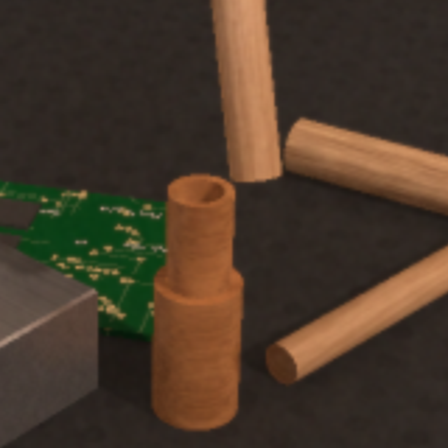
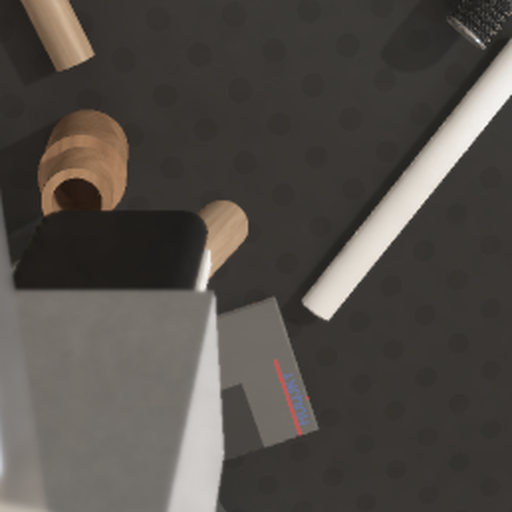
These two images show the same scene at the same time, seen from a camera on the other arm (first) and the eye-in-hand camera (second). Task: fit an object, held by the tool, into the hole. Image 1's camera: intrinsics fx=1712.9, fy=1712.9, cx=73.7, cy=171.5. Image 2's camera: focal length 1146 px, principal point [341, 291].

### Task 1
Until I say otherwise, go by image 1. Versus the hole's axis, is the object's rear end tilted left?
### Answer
yes
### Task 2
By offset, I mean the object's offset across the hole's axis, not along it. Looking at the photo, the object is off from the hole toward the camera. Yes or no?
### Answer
Yes
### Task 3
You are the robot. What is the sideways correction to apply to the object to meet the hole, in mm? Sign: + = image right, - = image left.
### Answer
-9 mm
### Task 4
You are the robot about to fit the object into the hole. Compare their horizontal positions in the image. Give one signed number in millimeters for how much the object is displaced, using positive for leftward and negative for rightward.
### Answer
-9 mm
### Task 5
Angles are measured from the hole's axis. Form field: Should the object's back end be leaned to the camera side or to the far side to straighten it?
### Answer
The back end should be leaned 18° to the camera side.
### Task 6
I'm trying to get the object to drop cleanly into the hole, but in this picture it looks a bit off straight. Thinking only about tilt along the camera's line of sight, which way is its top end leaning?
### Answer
Away from the camera
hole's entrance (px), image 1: [201, 190]
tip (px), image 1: [256, 176]
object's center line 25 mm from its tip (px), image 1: [238, 11]
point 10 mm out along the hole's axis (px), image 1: [202, 137]
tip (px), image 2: [223, 225]
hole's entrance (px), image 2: [77, 202]
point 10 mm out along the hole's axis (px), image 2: [73, 218]
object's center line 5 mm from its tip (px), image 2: [214, 233]
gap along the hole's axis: 14 mm
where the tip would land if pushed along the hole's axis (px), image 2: [217, 201]
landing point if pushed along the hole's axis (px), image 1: [252, 258]
